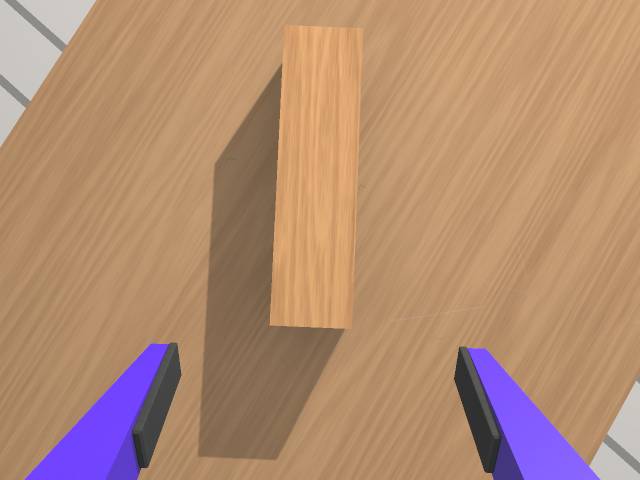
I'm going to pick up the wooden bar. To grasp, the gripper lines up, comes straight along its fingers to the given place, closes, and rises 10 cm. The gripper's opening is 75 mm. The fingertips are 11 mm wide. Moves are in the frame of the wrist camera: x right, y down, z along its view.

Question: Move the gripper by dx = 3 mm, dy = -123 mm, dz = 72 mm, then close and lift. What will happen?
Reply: The fingers miss it, and close on air.

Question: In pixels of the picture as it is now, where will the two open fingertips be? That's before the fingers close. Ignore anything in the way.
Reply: [233, 16] and [417, 19]

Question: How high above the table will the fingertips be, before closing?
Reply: 56 mm
